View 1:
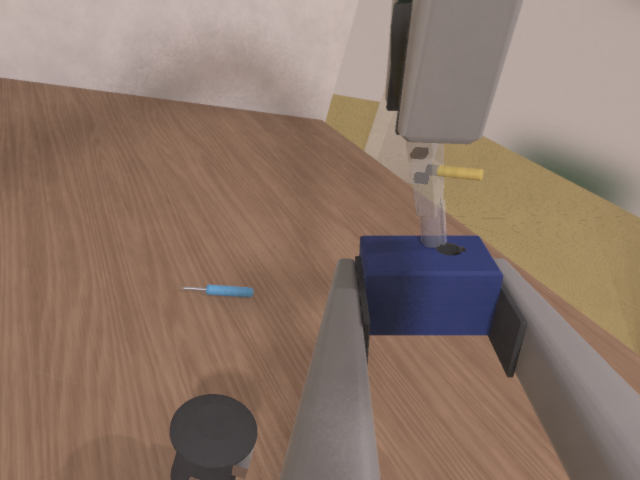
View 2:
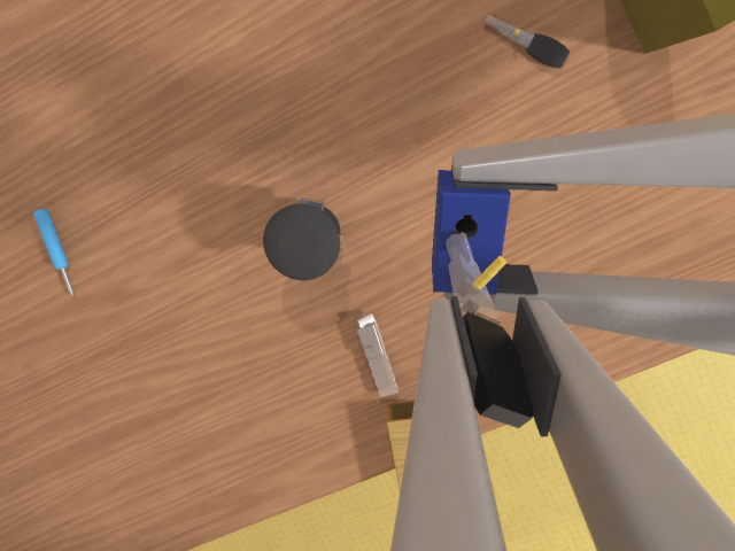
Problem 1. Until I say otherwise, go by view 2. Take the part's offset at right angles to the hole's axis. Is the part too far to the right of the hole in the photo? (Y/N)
N
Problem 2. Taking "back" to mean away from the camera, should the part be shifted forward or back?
forward
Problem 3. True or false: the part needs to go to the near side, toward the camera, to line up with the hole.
True
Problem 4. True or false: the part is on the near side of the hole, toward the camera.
False
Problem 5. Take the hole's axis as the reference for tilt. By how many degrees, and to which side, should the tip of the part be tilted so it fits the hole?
5° to the right
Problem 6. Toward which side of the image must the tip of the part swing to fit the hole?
Right
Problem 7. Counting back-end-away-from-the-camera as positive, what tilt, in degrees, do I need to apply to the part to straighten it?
-13 degrees
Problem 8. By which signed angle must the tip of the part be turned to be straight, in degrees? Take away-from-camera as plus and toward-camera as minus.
+13°
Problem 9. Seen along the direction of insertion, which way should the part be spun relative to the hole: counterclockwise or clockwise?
It should be spun counterclockwise.
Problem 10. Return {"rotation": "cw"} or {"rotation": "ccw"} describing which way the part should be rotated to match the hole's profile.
{"rotation": "ccw"}
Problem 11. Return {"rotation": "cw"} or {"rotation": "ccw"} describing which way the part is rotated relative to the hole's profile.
{"rotation": "cw"}
